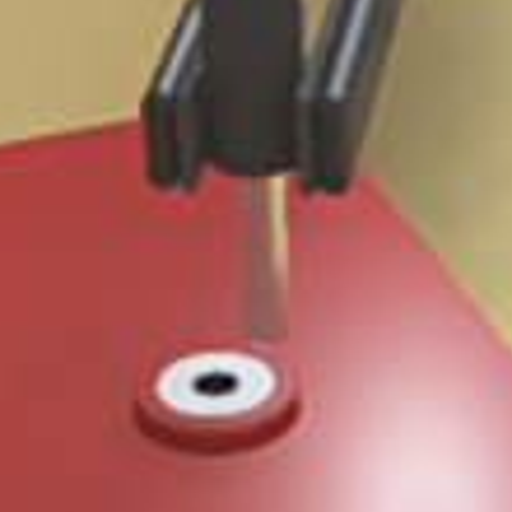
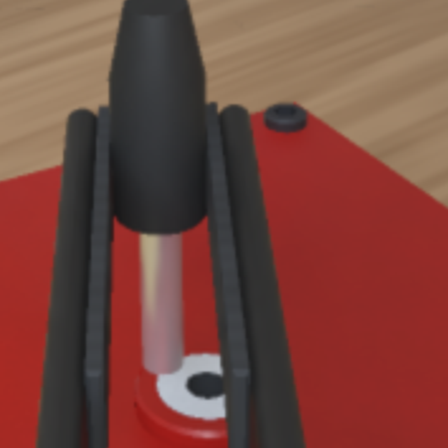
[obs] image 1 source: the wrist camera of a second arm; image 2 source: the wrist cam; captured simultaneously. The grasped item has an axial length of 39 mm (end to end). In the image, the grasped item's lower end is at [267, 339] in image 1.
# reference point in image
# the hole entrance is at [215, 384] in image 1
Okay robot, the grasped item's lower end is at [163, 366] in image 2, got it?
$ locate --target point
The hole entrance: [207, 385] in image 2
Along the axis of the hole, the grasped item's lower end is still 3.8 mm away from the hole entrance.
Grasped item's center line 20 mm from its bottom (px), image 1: [256, 133]
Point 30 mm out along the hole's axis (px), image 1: [196, 73]
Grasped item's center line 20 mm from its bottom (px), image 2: [159, 191]
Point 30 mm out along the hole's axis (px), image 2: [207, 121]
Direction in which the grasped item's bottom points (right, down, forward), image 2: [0.07, 0.88, 0.46]
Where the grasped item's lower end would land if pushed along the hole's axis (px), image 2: [163, 396]
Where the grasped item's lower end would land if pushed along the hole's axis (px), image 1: [268, 375]
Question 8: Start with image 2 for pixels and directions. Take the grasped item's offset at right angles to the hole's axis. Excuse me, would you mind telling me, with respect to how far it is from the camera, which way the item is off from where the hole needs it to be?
Too near the camera
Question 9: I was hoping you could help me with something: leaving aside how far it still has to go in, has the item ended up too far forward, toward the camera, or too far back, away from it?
forward
